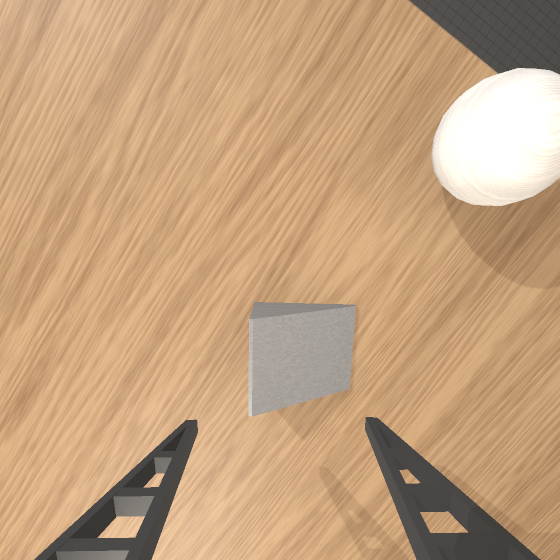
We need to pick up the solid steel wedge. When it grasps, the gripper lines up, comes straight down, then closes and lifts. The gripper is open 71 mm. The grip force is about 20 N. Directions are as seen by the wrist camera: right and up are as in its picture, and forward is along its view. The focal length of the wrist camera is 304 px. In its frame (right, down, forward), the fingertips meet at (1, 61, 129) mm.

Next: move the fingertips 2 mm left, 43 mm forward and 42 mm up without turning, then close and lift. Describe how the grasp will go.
It slips out of the fingers as they lift.

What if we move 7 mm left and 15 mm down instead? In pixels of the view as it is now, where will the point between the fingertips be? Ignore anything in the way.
(264, 461)

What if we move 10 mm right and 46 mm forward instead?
(298, 386)

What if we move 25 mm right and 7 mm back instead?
(343, 433)

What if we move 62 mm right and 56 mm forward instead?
(382, 380)

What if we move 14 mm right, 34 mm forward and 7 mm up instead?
(306, 380)

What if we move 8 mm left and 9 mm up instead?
(262, 403)

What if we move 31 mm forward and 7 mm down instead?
(281, 410)

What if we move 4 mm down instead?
(281, 435)
